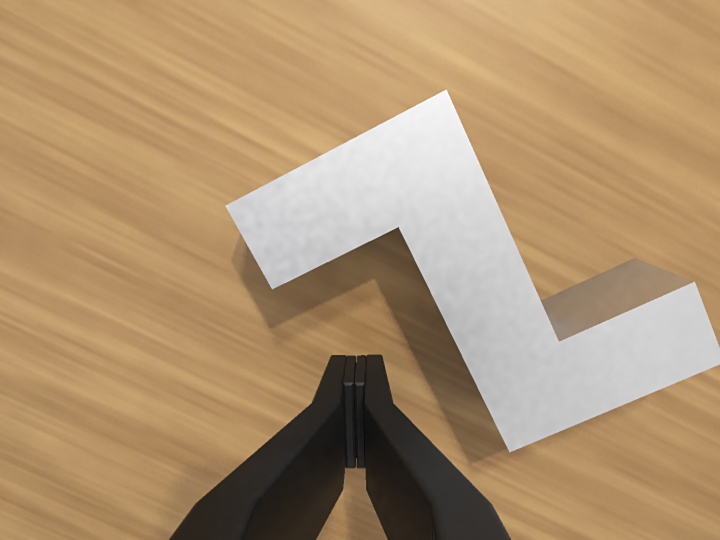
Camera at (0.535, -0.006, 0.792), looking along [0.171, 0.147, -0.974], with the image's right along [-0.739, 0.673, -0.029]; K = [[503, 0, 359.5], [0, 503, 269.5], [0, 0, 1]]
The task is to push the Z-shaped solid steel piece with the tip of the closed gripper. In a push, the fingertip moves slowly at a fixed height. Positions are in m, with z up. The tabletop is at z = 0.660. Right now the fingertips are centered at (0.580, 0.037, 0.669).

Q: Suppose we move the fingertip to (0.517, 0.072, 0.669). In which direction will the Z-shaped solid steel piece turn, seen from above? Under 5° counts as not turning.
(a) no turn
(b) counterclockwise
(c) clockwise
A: b
